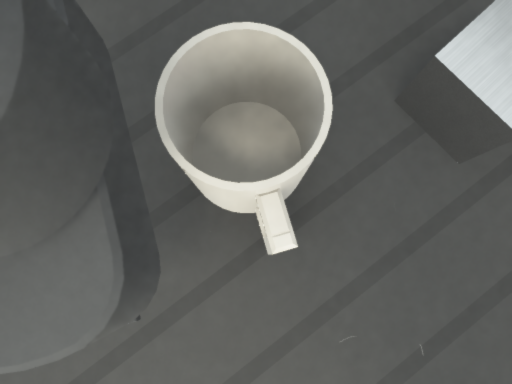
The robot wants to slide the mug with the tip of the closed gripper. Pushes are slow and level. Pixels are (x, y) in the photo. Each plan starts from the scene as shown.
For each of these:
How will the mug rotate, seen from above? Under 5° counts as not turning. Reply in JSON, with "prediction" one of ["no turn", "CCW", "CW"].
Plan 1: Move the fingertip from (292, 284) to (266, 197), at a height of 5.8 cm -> {"prediction": "no turn"}
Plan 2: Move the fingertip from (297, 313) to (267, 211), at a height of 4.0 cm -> {"prediction": "no turn"}
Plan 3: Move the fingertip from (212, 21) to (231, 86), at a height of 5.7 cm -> {"prediction": "no turn"}
